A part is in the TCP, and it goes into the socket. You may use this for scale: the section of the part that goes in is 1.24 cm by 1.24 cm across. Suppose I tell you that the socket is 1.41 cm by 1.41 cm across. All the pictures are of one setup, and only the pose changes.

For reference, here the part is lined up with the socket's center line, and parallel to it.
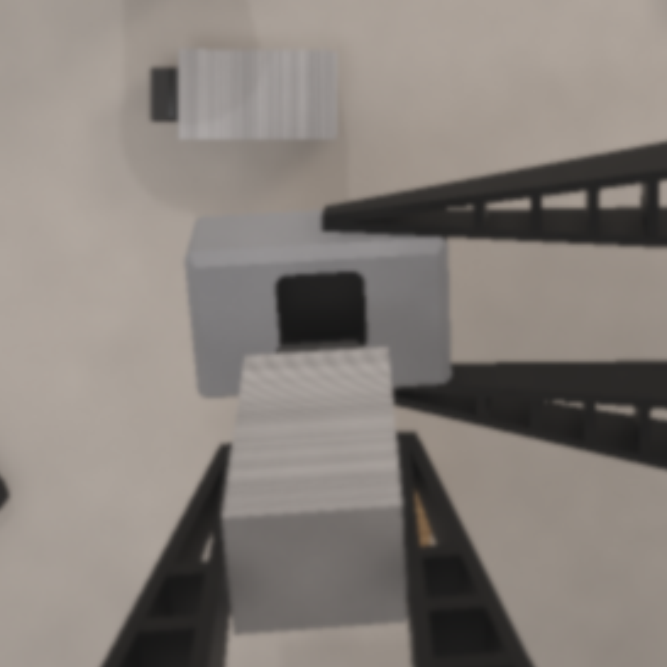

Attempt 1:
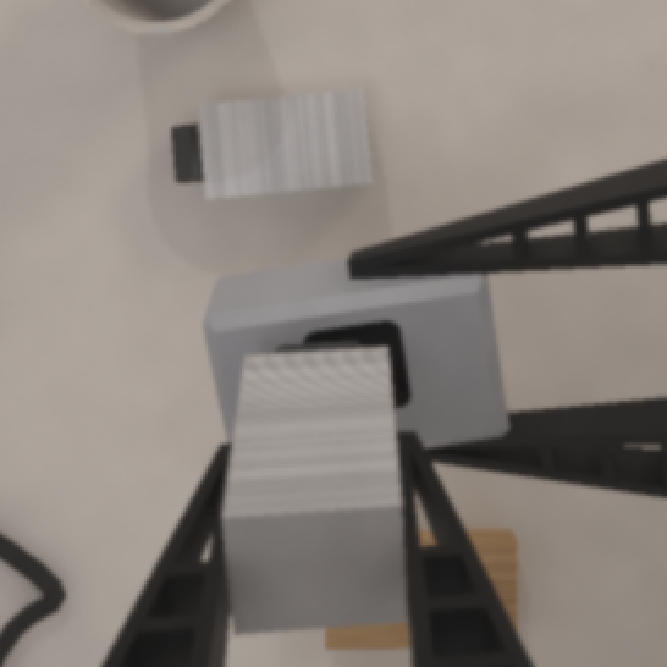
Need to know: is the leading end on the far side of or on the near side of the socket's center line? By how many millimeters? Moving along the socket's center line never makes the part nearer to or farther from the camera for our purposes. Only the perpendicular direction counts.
1.0 mm to the far side

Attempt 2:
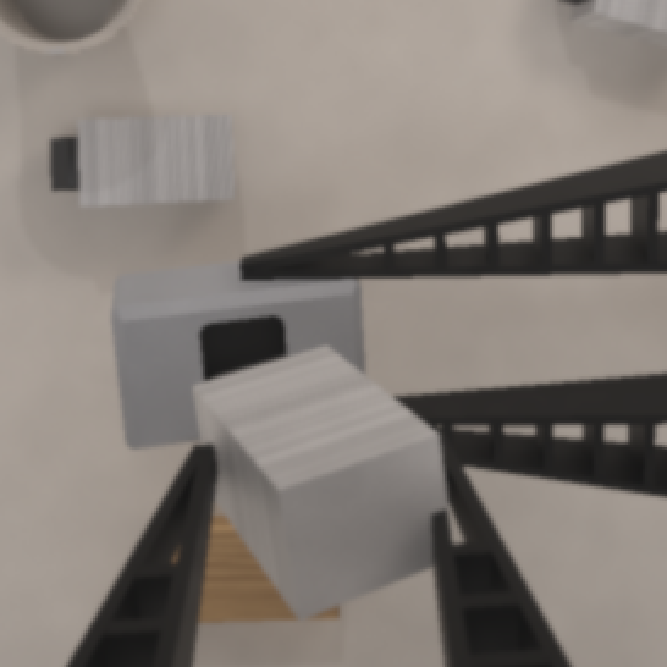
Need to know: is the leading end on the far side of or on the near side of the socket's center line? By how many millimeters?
7.9 mm to the near side

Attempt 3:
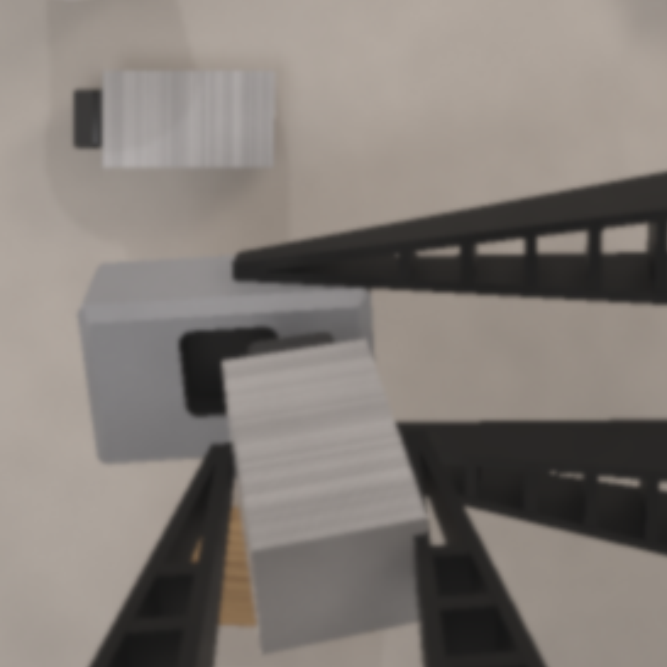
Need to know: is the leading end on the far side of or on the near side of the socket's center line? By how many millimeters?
2.3 mm to the near side

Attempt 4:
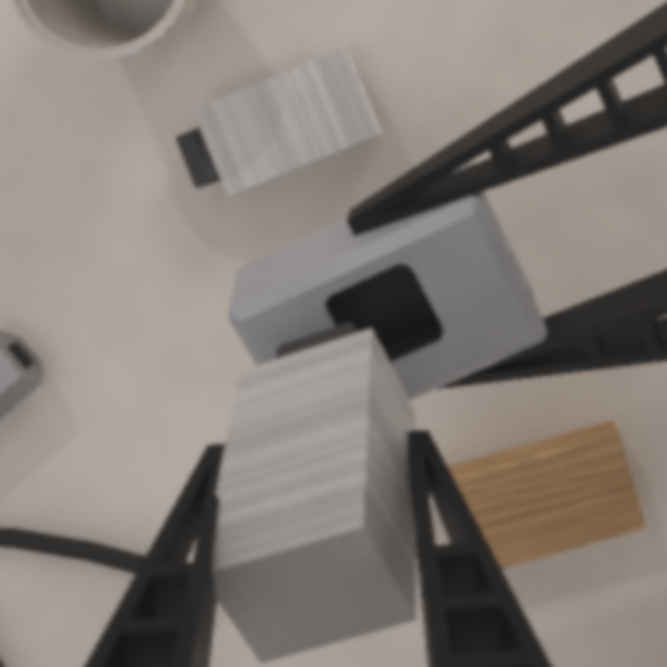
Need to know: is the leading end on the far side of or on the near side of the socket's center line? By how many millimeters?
3.0 mm to the far side

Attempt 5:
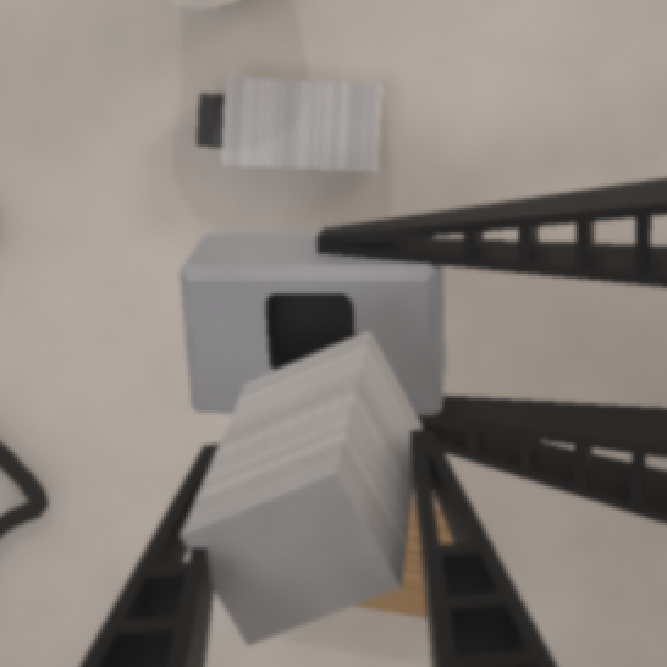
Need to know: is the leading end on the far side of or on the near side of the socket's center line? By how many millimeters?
3.9 mm to the near side

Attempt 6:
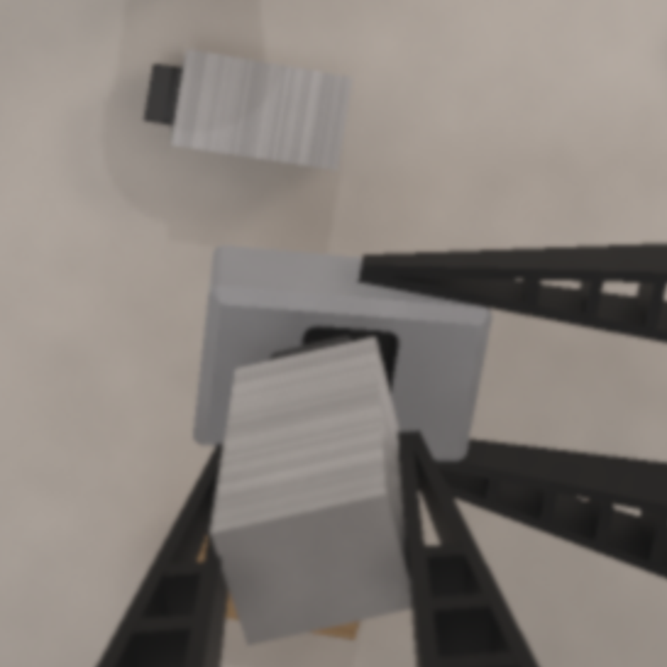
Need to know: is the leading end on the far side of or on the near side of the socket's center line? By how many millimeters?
1.1 mm to the near side
